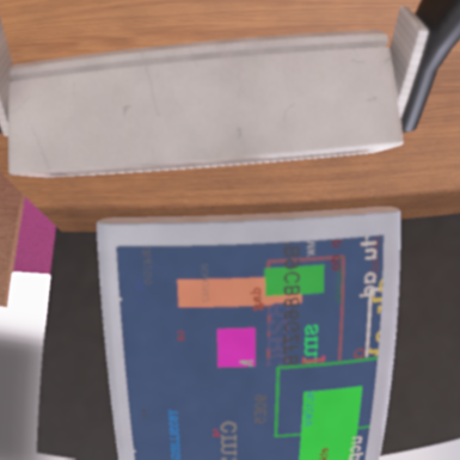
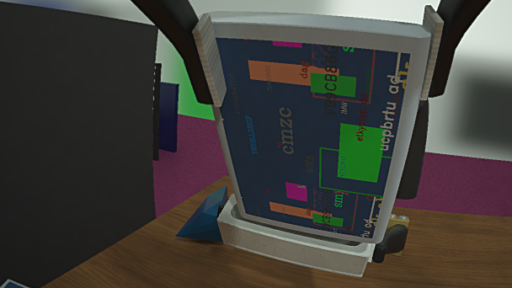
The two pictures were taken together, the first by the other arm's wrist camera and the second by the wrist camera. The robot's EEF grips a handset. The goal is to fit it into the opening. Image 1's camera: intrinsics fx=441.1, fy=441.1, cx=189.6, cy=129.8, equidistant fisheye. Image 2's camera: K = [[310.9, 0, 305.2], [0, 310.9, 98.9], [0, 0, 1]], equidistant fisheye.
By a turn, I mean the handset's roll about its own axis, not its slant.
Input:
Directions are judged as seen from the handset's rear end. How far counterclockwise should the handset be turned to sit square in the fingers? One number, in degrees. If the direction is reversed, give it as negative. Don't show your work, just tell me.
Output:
+13.3
